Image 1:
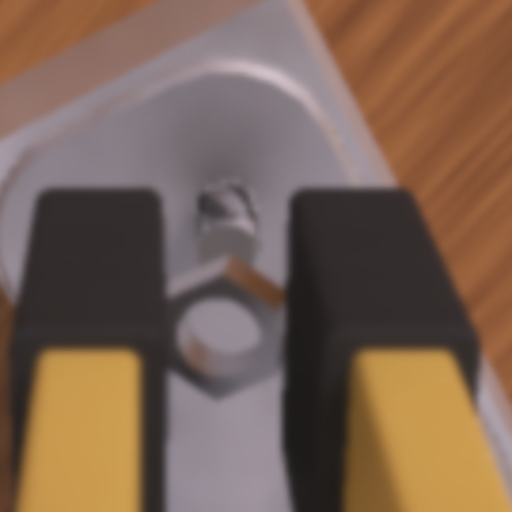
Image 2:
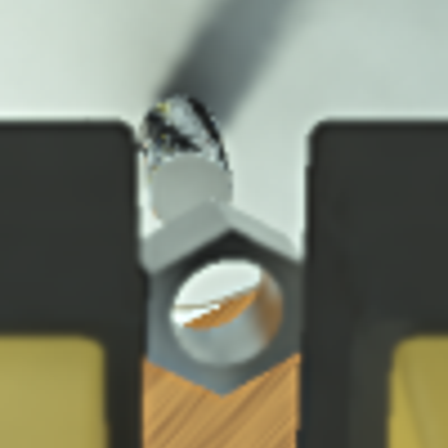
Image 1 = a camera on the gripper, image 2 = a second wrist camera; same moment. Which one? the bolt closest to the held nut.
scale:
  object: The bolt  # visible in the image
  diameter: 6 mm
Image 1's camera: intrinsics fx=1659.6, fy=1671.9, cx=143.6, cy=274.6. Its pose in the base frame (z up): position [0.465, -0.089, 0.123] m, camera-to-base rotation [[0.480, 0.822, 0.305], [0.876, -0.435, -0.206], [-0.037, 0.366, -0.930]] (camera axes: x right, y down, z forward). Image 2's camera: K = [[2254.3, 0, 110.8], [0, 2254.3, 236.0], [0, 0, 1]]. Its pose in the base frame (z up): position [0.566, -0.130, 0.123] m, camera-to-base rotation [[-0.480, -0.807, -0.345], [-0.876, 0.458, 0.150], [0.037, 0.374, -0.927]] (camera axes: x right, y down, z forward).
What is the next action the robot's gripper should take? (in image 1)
Swing the held nut's tail end 9° right, pivoting on its leading end. Then push it straight on.
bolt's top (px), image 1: [227, 250]
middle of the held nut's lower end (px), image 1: [228, 315]
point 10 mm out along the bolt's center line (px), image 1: [228, 291]
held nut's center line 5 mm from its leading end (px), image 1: [219, 338]
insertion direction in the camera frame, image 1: [0.04, -0.37, 0.93]
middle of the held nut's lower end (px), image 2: [207, 278]
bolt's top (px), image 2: [189, 192]
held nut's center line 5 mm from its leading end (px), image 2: [227, 312]
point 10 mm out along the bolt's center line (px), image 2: [200, 248]
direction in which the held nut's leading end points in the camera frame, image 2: [-0.20, -0.39, 0.90]
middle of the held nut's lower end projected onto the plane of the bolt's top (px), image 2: [190, 191]
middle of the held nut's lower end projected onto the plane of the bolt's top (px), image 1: [226, 251]
